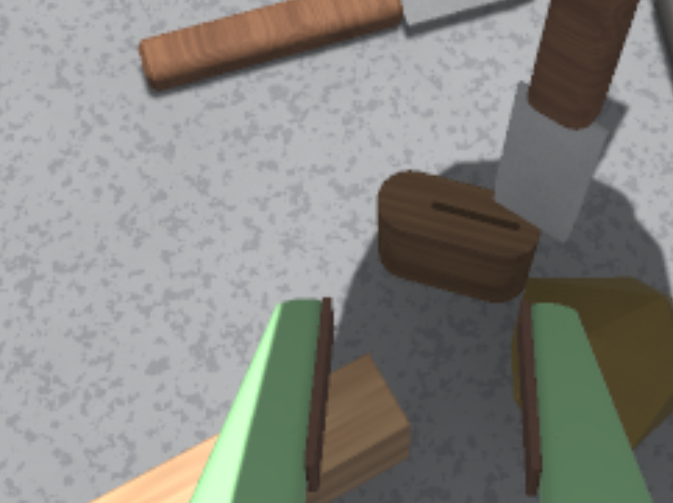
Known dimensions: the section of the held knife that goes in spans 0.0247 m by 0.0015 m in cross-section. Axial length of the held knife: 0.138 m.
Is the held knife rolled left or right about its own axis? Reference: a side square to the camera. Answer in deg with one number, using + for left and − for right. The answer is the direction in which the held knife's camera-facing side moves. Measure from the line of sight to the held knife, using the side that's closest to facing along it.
19
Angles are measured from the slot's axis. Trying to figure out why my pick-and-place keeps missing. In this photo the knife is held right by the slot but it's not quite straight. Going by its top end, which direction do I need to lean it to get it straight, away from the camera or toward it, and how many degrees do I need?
Toward the camera, 9°
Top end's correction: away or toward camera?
toward
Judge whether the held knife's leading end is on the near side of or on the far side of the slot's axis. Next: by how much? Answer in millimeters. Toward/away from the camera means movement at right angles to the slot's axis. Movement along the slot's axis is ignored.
0.5 mm to the near side
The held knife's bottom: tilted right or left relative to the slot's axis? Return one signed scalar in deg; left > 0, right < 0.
1
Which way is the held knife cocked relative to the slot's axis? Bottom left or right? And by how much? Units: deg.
1 degree left
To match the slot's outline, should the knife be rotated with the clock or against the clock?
against
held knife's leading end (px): (529, 220)
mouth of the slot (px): (475, 216)
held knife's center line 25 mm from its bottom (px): (545, 166)
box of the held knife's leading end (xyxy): [494, 199, 564, 243]
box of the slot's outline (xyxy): [430, 200, 520, 231]
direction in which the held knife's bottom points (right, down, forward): [-0.07, 0.53, 0.85]
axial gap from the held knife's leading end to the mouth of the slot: 5.1 mm
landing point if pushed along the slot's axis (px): (527, 228)
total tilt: 9 degrees
